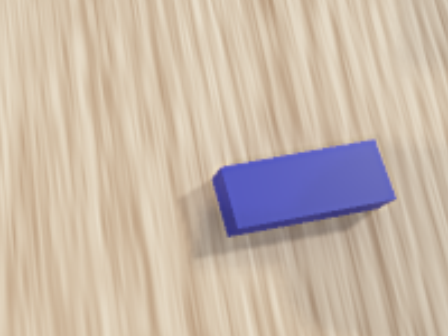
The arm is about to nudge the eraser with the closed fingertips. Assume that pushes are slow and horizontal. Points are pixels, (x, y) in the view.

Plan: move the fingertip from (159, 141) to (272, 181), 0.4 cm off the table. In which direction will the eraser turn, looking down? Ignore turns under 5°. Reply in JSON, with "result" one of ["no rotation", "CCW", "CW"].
{"result": "CCW"}
